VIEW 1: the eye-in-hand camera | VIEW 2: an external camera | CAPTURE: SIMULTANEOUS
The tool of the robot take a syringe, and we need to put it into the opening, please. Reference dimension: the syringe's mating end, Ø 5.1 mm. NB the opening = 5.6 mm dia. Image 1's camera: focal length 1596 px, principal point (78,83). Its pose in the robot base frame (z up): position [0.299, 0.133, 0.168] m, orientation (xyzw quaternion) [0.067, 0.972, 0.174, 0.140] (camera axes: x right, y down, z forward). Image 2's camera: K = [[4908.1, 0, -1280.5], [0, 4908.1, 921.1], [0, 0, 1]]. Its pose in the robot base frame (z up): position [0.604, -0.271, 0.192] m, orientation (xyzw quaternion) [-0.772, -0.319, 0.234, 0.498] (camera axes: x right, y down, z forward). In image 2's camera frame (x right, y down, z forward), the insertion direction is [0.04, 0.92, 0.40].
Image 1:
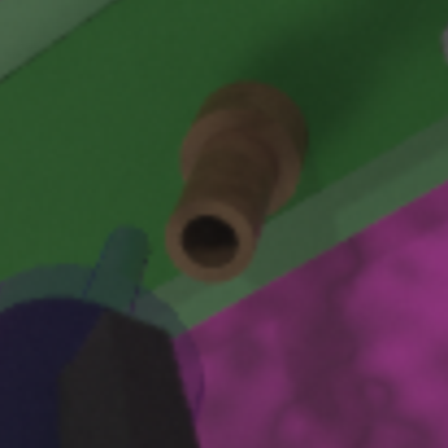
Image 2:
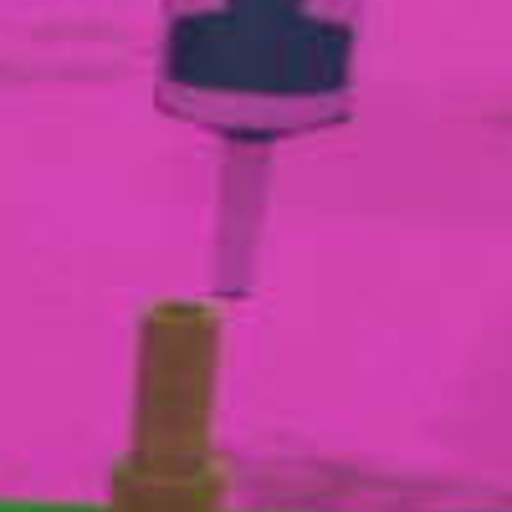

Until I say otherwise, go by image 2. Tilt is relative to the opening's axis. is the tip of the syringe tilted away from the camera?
no
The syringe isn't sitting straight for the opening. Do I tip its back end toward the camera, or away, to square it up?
Toward
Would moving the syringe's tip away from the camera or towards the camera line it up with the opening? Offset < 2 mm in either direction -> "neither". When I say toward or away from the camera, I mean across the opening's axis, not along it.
Away
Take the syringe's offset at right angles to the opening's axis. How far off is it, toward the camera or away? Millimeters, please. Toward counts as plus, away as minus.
+5 mm
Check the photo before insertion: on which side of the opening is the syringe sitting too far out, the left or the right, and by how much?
The right, 5 mm
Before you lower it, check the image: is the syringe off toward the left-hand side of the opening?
No
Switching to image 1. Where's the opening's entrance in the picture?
(209,241)
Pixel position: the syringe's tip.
(129,244)
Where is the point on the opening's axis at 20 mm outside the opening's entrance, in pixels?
(167,349)
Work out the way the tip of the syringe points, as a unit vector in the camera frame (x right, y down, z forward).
[0.22, -0.43, 0.87]
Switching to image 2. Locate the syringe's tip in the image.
(230,294)
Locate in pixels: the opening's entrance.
(180,310)
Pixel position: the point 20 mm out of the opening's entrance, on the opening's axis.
(194,130)
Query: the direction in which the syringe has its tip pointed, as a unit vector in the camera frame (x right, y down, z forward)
[-0.01, 0.94, 0.34]
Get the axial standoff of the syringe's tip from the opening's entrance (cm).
0.3
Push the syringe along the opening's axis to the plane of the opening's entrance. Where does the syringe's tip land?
(228,324)
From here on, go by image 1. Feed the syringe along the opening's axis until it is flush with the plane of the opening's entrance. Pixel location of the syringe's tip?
(137,228)
